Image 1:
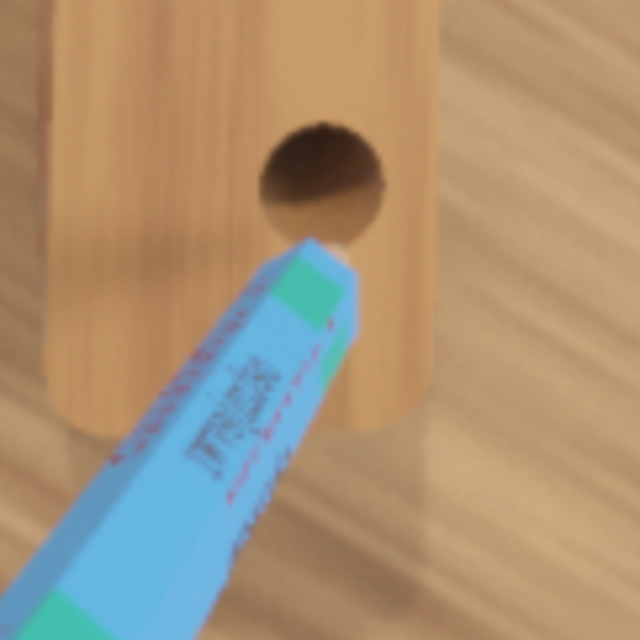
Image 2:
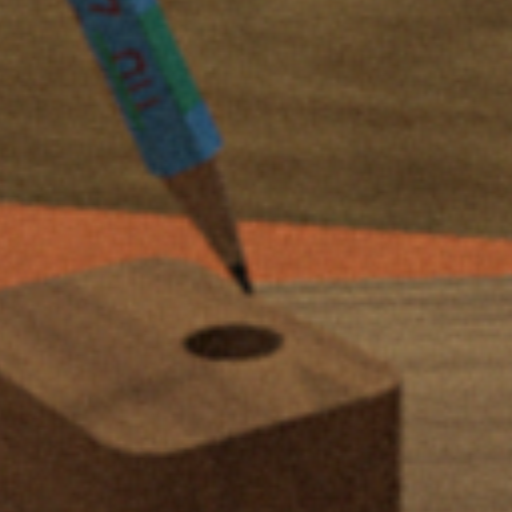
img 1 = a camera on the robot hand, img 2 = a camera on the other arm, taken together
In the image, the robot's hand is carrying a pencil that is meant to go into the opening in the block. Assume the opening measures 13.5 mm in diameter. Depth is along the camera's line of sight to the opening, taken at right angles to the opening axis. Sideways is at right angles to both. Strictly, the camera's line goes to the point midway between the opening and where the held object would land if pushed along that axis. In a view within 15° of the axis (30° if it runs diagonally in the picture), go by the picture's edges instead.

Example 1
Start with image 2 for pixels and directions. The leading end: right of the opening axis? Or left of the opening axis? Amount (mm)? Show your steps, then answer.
Leading end at (250, 294), opening at (233, 342)
Gap along the axis ≈ 7.4 mm
Pushed straight in, it lands at (250, 347)
Its miss has a component of 17.2 px right
Scale that way ≈ 7.71 px/mm
Offset = 17.2 / 7.71 = 2.2 mm
Answer: right, 2.2 mm
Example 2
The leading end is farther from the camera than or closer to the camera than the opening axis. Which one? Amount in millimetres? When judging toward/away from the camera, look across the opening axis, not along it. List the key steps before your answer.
Image 2: leading end at (250, 294), opening at (233, 342)
Image 1: leading end at (342, 248), opening at (322, 187)
Let g be the gap along the axis, d the offset away from image 2's camera, and s the offset to the right in image 2
s ≈ 2.2 mm
In image 2 it looks 6.1 mm out along the axis: 0.93 g + 0.36 d = 6.1
In image 1 it looks -0.3 mm across the axis (right is positive): 0.81 d + 0.59 s = -0.3
Solving: g = 7.3 mm, d = -2.0 mm
Answer: closer, 2.0 mm
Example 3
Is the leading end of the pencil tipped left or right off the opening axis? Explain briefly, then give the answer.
Leading end at (250, 294)
30 mm back along its center line: (155, 91)
If it were straight, that would be at (249, 72)
The difference has a component of 94.0 px left
At about 7.97 px/mm, that's 94.0 / 7.97 = 11.8 mm
Its back end leans asin(11.8 / 30) = 23° that way, so its leading end points right
Answer: right
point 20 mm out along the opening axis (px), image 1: (358, 281)
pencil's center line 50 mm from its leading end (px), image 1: (246, 395)
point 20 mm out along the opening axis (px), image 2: (232, 197)
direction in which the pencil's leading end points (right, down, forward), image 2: [0.37, 0.90, 0.23]
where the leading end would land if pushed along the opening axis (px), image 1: (329, 214)
